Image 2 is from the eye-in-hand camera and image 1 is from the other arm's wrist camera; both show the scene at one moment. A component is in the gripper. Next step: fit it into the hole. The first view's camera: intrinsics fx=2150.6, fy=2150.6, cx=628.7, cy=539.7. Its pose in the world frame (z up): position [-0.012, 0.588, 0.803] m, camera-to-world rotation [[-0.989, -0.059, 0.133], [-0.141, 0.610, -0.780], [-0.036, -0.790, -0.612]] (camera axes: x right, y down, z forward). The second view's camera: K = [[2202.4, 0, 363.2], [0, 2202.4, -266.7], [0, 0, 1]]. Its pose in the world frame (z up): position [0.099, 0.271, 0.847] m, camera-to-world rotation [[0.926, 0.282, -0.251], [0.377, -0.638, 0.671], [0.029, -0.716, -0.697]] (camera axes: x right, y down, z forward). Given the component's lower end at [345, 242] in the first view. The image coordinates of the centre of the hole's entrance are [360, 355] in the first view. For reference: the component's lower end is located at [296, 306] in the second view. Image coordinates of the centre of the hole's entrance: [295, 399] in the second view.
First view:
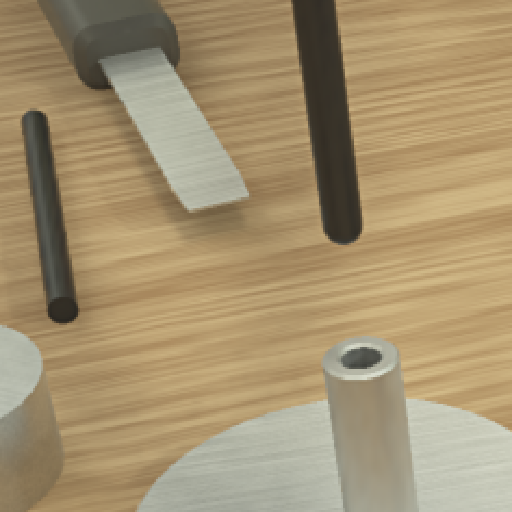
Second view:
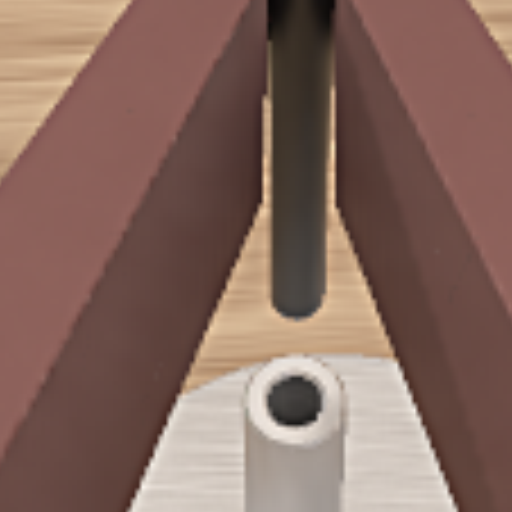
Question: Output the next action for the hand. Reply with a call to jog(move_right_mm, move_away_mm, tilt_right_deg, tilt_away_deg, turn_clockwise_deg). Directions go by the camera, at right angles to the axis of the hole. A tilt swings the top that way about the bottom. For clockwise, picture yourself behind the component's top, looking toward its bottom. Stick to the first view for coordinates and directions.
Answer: jog(0.0, 0.0, 0, 0, 0)
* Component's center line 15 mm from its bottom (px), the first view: [330, 129]
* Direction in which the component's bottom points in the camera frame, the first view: [0.04, 0.79, 0.61]
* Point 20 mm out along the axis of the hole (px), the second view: [296, 283]
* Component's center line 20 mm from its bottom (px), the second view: [298, 176]
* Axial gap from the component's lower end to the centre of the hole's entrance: 0.0163 m
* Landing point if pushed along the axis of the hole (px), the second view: [295, 399]
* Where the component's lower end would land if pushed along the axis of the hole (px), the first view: [360, 355]
